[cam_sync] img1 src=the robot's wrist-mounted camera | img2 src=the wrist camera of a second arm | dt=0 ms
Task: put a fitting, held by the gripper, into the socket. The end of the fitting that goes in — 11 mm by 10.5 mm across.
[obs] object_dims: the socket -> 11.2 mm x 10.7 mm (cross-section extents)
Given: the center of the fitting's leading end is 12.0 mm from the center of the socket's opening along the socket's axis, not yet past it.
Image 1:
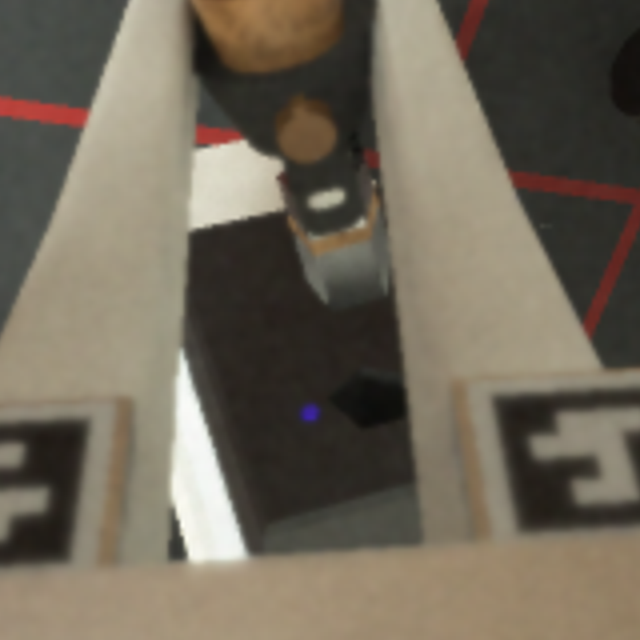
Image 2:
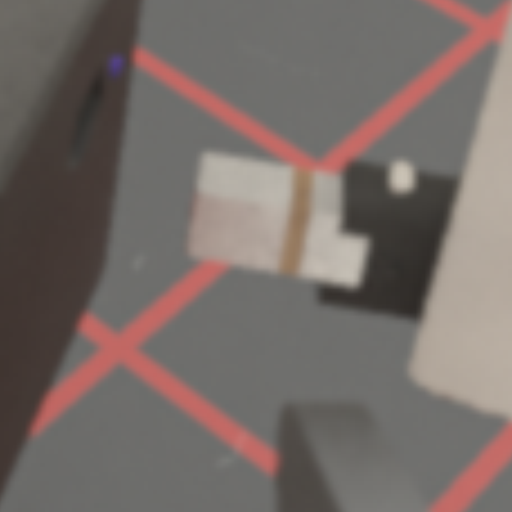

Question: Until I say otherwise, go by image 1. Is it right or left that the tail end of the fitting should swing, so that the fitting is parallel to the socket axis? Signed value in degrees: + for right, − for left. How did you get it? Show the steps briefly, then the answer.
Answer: Tip at (353, 281)
30 mm back along its center line: (296, 84)
If it were straight, that would be at (342, 72)
The difference has a component of 46.3 px left
At about 8.62 px/mm, that's 46.3 / 8.62 = 5.4 mm
Its tail end leans asin(5.4 / 30) = 10° that way, so its tip points right
Answer: 10
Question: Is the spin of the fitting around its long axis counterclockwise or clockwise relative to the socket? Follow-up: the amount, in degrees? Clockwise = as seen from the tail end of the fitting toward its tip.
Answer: Clockwise, 9°
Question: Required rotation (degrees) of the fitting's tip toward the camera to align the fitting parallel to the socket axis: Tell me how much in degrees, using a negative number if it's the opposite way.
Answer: 2
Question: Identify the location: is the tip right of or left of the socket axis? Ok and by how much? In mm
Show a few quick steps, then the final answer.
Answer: Tip at (353, 281), socket at (376, 396)
Gap along the axis ≈ 12.0 mm
Pushed straight in, it lands at (357, 357)
Its miss has a component of 16.6 px left
Scale that way ≈ 7.97 px/mm
Offset = 16.6 / 7.97 = 2.1 mm
Answer: Left, 2.1 mm
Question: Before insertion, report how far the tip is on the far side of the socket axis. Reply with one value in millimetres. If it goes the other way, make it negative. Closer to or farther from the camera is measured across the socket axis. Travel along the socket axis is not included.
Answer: 7.3
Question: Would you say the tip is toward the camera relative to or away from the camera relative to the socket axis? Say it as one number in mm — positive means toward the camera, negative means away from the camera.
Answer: -7.3
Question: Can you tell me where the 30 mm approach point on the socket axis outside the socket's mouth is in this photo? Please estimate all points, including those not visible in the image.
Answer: (366, 194)
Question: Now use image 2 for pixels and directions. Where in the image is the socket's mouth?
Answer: (86, 121)
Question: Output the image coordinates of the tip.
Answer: (192, 208)
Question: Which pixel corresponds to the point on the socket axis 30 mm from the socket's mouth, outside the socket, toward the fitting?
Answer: (381, 210)
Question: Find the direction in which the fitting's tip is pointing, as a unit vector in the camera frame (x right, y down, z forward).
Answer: [-0.98, -0.17, 0.09]
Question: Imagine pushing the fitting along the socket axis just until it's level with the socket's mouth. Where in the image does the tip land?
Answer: (80, 173)
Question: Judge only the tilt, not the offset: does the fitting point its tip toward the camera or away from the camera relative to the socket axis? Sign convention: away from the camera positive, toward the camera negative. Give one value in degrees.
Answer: -8
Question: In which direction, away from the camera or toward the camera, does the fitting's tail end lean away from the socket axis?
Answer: Away
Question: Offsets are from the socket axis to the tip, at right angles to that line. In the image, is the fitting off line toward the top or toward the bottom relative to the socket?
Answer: Toward the bottom
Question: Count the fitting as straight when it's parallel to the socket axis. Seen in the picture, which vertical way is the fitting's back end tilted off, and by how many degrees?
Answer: Up, 7°
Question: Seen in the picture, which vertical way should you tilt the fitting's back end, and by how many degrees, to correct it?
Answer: Down, 7°
